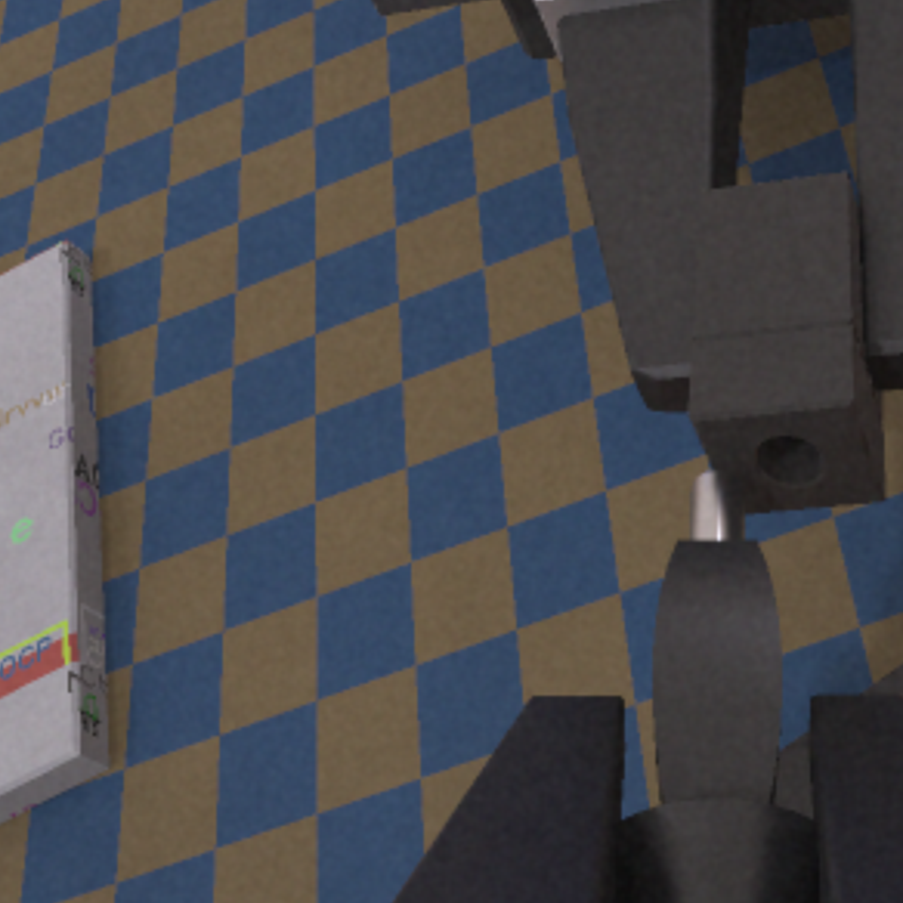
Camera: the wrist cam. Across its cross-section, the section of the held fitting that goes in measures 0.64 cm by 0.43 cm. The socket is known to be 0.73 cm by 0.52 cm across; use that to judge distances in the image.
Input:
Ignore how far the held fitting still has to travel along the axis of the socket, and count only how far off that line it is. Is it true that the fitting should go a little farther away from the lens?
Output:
No
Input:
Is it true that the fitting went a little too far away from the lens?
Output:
Yes
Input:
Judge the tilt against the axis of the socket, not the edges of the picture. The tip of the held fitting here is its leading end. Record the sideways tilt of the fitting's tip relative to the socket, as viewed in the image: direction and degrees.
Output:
Left, 2°
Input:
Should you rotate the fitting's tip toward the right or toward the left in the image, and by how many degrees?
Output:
Toward the right, 2°
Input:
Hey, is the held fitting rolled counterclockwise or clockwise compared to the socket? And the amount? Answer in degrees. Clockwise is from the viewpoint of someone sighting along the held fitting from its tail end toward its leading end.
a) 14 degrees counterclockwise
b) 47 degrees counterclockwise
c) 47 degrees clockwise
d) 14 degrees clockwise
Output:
d
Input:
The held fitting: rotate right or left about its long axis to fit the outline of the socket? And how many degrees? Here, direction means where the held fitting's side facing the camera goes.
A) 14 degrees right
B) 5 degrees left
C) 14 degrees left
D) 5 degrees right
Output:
C
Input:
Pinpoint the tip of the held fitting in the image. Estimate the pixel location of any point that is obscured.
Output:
(717, 490)
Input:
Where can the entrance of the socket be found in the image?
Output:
(790, 463)
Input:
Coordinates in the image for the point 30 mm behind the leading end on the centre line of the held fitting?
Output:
(717, 886)
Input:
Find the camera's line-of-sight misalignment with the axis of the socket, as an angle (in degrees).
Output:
58 degrees
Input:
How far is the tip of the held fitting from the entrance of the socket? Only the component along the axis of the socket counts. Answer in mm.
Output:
1.7 mm
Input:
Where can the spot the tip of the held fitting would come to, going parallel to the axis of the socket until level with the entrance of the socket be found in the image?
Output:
(718, 471)
